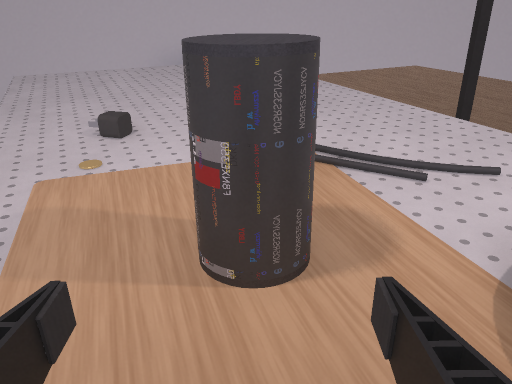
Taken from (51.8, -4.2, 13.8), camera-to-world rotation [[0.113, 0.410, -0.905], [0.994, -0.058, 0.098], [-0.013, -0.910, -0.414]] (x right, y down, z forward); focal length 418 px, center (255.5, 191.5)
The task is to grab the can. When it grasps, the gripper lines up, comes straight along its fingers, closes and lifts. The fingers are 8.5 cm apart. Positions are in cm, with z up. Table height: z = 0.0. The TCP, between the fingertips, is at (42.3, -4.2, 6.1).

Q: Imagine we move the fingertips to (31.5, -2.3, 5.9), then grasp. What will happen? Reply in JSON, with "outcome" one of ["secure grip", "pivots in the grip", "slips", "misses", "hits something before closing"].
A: {"outcome": "secure grip"}

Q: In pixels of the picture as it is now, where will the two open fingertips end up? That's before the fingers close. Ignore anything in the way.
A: (169, 169) and (332, 166)

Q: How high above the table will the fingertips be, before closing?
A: 5.9 cm

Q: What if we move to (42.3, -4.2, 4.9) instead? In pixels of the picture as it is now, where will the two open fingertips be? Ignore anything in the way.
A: (80, 335) and (368, 332)

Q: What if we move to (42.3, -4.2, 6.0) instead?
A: (72, 304) and (372, 300)

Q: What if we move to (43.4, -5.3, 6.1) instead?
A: (14, 334) and (346, 330)

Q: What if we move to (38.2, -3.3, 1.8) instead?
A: (141, 319) and (345, 317)

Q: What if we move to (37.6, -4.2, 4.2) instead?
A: (114, 263) and (325, 260)

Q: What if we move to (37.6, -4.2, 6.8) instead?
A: (103, 208) and (329, 205)

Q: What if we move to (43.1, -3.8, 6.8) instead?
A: (71, 301) and (399, 297)

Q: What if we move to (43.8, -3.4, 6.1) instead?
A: (86, 340) and (425, 336)
